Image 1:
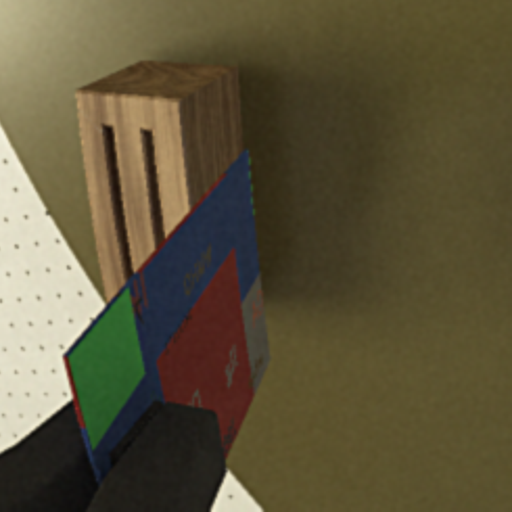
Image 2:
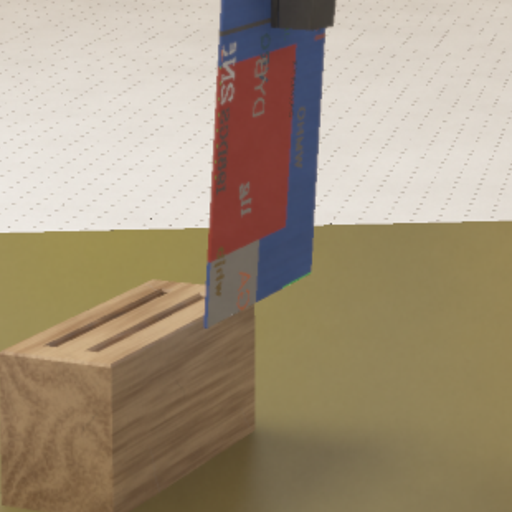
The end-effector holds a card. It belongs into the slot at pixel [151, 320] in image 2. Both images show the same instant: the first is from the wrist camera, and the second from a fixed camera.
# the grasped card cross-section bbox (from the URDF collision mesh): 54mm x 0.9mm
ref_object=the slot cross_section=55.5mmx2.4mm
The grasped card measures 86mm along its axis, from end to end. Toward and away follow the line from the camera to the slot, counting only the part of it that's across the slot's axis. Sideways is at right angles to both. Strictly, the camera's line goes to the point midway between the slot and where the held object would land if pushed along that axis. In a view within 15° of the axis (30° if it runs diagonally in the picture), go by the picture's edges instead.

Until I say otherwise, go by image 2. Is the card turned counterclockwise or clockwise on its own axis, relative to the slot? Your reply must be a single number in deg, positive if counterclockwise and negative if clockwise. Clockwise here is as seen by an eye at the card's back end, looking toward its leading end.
-1
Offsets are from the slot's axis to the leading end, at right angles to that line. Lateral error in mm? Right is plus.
25.9 mm
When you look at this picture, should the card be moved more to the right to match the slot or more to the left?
left
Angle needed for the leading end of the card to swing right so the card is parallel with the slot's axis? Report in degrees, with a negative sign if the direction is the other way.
3
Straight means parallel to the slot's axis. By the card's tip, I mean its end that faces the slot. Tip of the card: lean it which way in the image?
Right
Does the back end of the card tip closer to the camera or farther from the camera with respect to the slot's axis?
Closer
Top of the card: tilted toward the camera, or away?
Toward
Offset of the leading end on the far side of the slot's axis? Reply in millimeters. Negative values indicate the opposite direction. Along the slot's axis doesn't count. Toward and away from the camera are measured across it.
-12.3
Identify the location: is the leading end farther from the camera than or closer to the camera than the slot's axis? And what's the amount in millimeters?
Closer, 12.3 mm
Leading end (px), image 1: [256, 260]
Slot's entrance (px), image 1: [160, 238]
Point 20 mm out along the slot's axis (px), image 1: [123, 272]
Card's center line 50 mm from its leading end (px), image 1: [185, 380]
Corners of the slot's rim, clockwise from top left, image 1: [142, 130], [151, 131], [180, 335], [172, 334]
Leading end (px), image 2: [259, 300]
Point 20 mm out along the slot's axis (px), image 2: [150, 240]
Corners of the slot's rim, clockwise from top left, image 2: [88, 350], [200, 293], [209, 294], [97, 351]
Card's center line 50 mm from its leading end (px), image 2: [271, 94]
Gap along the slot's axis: 7.8 mm
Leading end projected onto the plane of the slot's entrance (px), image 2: [260, 331]
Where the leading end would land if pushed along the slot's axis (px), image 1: [267, 246]
